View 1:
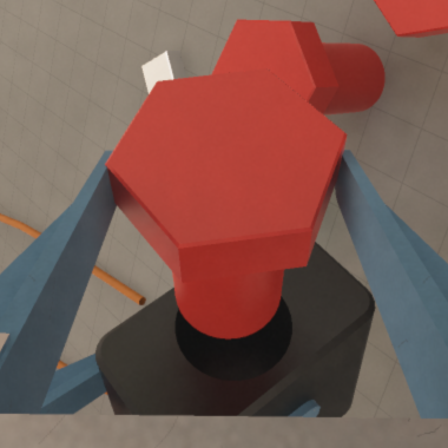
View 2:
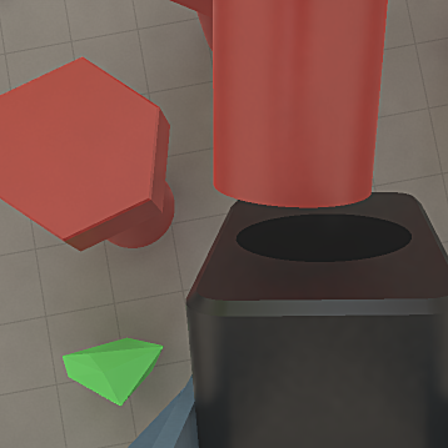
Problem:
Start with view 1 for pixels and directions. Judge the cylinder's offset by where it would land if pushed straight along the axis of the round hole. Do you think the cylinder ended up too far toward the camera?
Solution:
No
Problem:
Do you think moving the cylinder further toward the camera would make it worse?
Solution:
No
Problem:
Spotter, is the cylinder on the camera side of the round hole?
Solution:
No
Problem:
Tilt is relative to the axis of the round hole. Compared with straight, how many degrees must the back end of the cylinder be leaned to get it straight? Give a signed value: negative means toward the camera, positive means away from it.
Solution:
+4°
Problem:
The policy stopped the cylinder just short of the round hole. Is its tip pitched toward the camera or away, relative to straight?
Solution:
Its tip is pitched away from the camera.
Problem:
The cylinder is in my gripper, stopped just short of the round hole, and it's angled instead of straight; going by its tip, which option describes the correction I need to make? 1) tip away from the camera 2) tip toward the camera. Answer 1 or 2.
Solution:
2
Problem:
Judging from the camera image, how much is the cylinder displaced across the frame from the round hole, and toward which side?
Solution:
1.0 mm toward the left
